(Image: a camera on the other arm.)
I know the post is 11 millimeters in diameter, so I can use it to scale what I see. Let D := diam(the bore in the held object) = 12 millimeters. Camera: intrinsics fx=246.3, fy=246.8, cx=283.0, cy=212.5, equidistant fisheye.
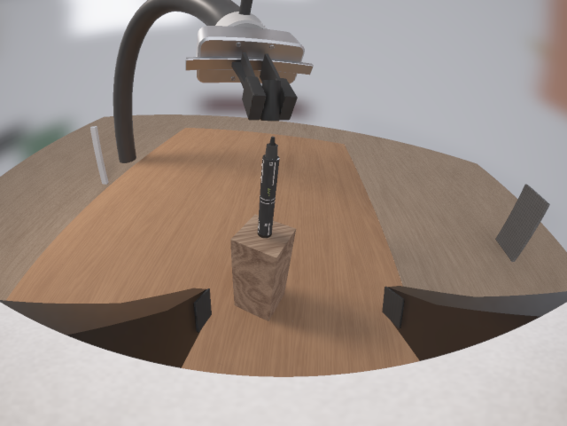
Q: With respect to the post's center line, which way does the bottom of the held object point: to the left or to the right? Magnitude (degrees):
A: 3° right

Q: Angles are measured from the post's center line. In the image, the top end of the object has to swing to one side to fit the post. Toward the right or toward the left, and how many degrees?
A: Toward the right, 3°

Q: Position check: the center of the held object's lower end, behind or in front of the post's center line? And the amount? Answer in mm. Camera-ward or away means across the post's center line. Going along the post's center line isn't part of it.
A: Hard to tell from this view: somewhere between 13.0 mm in front and 0.0 mm. I'd look again from closer, or from another side.

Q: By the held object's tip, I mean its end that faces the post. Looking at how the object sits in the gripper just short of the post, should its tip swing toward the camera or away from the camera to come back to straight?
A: Its tip should swing 12° away from the camera.

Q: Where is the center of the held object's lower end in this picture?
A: [270, 120]

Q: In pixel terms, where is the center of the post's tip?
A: [273, 136]

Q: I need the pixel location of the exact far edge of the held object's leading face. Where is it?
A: [270, 120]

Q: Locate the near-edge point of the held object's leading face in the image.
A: [269, 120]

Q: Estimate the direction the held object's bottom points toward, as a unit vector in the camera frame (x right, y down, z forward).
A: [-0.04, 0.92, 0.40]

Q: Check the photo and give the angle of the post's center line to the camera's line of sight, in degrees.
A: 73

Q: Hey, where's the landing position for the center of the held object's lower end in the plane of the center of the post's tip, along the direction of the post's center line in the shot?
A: [268, 138]

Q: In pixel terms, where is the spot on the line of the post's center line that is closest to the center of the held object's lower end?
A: [274, 119]
